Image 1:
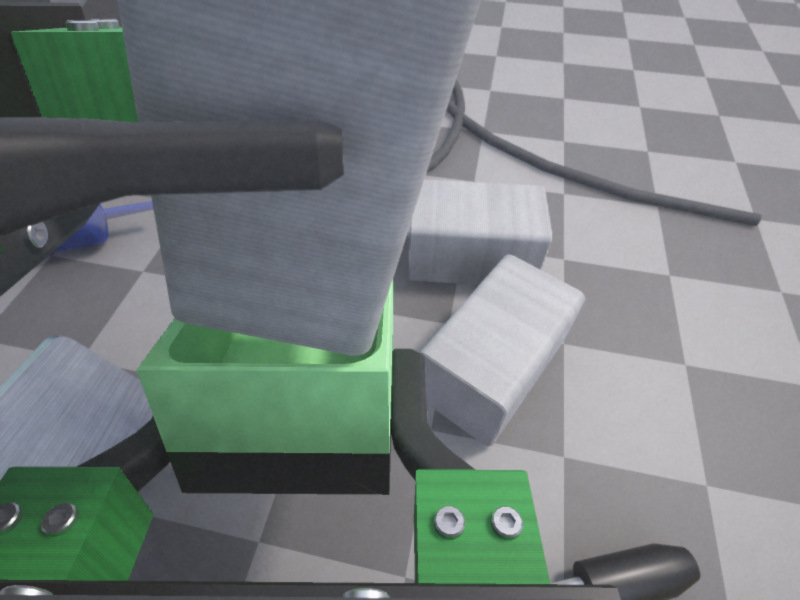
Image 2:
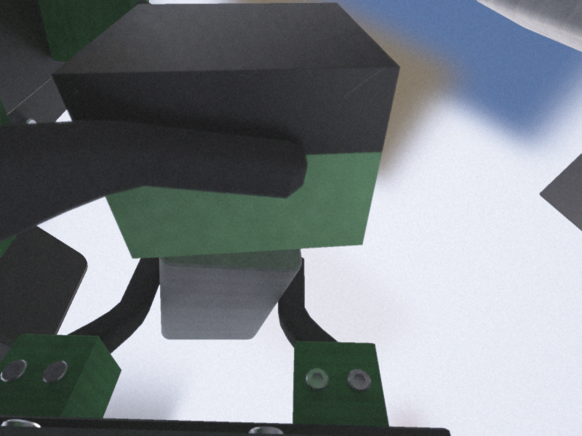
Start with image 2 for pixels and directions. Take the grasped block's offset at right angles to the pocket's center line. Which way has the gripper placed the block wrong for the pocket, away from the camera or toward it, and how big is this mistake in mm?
Away from the camera, 2.8 mm.
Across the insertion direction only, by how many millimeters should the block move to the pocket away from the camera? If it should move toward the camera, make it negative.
-2.8 mm
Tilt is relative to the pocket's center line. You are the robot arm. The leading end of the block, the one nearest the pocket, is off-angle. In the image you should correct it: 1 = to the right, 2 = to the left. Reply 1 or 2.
2
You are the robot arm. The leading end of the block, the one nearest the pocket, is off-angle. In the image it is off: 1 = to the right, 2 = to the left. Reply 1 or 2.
1
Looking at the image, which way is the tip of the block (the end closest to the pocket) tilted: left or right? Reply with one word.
right
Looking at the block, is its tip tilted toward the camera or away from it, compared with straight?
toward
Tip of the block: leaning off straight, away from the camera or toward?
Toward
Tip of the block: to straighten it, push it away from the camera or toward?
Away
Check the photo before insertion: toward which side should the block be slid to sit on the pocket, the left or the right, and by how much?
The right, 3.6 mm
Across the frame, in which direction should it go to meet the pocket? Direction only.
right
